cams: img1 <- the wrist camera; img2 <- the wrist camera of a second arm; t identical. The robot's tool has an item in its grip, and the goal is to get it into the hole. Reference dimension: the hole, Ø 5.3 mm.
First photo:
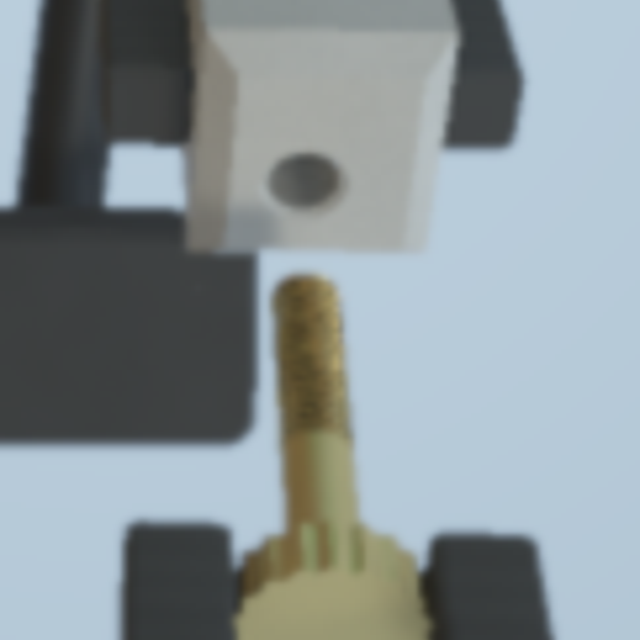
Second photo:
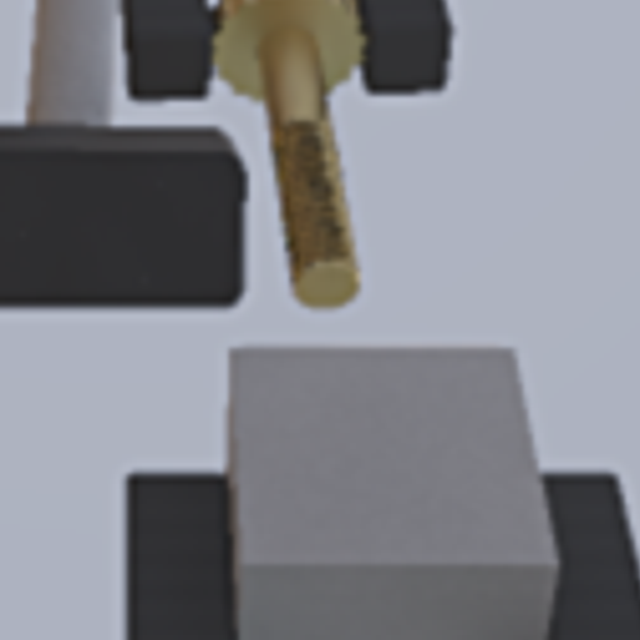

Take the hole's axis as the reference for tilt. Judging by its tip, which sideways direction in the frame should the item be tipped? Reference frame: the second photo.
Left

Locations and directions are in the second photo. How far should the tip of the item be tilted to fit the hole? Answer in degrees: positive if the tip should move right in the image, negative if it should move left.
-2°

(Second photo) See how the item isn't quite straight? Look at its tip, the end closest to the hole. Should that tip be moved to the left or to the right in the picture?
Left

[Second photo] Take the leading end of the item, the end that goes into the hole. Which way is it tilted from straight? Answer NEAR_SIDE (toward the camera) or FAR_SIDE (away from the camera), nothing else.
FAR_SIDE

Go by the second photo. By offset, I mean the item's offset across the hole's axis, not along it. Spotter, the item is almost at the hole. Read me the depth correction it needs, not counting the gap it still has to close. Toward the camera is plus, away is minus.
-3.1 mm

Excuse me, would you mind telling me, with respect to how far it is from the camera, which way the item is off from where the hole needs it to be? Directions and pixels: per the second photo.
Too near the camera

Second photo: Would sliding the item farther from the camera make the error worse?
No
